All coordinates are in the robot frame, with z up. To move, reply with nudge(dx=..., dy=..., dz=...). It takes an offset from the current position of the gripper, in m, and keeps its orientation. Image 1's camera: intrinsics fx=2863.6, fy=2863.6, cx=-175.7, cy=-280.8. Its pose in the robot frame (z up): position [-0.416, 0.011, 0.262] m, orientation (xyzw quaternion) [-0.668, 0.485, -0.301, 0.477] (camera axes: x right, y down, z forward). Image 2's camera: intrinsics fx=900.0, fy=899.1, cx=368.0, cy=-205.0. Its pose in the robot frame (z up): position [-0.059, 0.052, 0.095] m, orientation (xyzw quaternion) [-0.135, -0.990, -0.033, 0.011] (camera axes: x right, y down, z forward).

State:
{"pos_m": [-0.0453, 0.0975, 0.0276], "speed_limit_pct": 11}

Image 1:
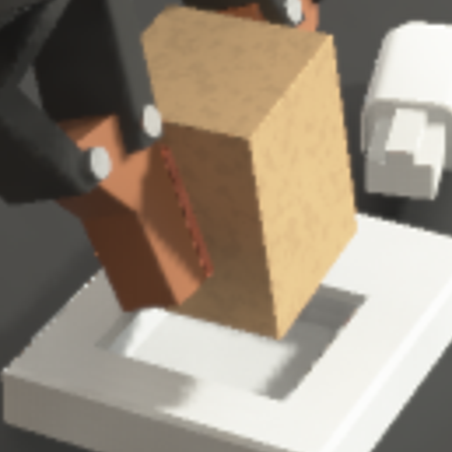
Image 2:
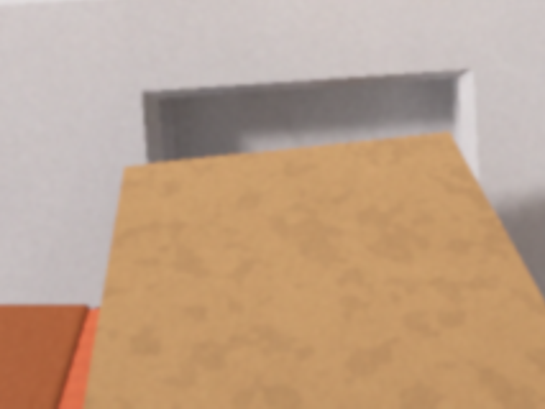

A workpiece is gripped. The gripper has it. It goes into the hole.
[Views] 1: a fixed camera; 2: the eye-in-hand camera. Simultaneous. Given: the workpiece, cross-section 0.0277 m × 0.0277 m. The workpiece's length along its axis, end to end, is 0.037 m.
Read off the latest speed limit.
11%
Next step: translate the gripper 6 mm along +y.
nudge(dx=0.0000, dy=0.0060, dz=0.0000)
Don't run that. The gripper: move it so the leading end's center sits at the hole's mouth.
nudge(dx=-0.0016, dy=0.0005, dz=-0.0092)
